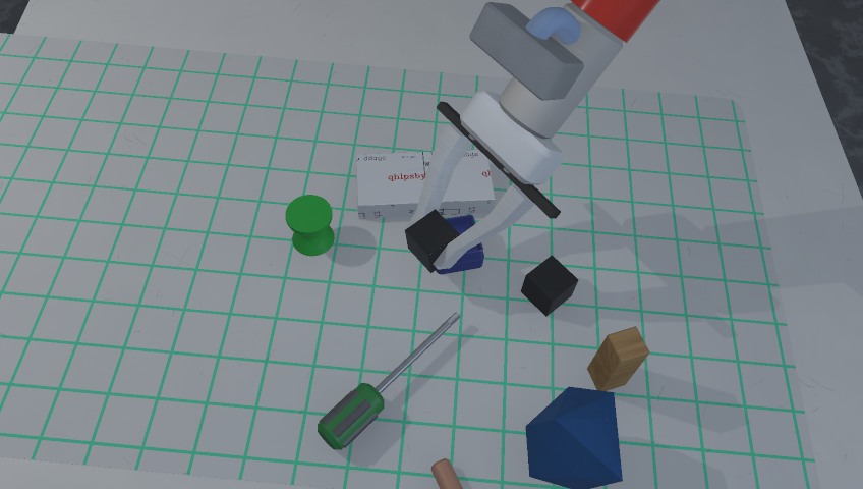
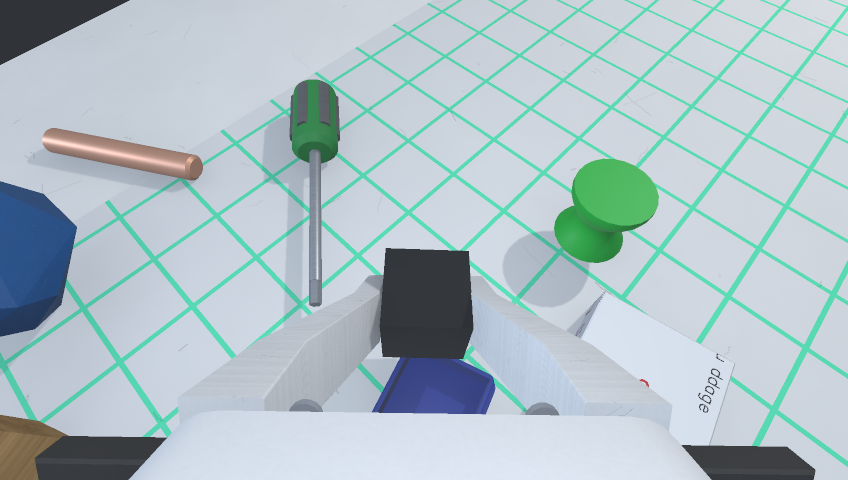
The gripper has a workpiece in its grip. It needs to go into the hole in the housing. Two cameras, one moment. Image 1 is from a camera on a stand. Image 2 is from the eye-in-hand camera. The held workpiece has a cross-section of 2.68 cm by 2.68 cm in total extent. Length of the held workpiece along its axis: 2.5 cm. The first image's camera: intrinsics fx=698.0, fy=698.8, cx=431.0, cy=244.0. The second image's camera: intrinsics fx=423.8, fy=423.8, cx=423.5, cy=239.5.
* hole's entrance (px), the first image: (457, 235)
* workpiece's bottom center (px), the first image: (434, 250)
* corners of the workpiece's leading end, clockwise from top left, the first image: (408, 248), (437, 227), (460, 252), (431, 273)
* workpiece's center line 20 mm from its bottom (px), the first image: (432, 235)
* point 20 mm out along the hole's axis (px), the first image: (459, 220)
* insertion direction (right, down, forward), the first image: [-0.04, 0.53, 0.85]
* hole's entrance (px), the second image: (433, 399)
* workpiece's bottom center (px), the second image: (423, 320)
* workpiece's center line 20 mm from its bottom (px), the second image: (426, 293)
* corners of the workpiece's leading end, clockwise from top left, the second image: (387, 286), (460, 288), (463, 359), (382, 357)
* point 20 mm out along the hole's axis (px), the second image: (434, 388)
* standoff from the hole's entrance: 8.3 mm
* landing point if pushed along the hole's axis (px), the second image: (423, 328)
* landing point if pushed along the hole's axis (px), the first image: (433, 256)

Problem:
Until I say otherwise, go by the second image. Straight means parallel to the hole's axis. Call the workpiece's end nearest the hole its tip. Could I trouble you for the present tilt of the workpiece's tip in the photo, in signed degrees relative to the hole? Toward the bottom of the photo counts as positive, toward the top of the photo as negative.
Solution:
+6°

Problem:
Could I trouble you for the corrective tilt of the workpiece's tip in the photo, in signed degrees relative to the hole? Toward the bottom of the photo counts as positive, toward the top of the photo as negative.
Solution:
-6°

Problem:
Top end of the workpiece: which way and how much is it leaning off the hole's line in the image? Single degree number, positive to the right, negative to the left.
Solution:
3°

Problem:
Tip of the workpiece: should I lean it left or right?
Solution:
Right.

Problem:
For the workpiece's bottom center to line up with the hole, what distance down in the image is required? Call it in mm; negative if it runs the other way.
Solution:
24.9

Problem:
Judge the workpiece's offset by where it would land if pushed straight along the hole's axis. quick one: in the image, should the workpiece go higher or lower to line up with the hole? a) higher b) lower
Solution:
b

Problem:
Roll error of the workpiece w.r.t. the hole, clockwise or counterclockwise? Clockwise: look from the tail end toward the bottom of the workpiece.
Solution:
counterclockwise

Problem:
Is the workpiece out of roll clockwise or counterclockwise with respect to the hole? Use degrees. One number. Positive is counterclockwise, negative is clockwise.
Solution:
26

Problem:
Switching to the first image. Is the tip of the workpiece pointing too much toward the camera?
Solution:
No

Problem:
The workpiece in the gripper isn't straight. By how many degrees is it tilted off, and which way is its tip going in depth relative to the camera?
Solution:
2°, tip away from the camera
